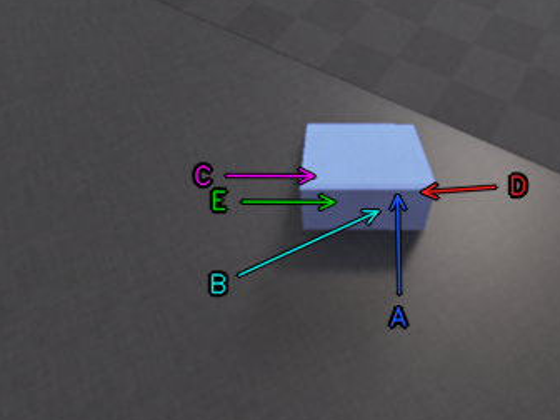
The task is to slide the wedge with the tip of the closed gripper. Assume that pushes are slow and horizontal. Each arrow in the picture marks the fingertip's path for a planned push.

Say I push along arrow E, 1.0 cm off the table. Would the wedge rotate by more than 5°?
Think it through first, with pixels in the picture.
The push goes from [242, 201] to [333, 202].
In the picture, it goes mostly right.
The center of mass is at [363, 175].
The push's line passes below the center of mass.
Pushing right, below the center of mass, turns it counterclockwise.
Answer: Yes.
